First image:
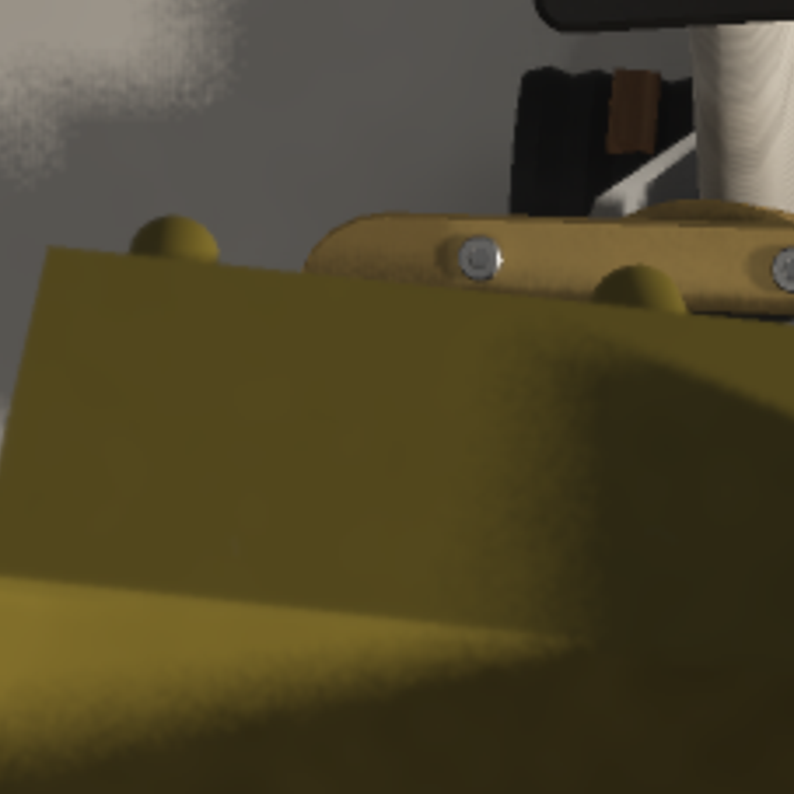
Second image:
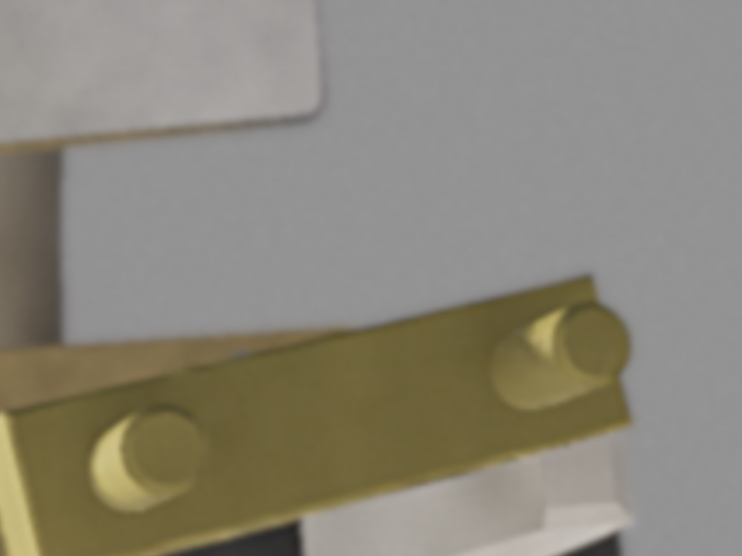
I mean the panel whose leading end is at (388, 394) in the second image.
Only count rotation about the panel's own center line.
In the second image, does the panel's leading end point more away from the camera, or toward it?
toward
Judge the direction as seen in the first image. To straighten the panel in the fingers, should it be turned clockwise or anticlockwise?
anticlockwise
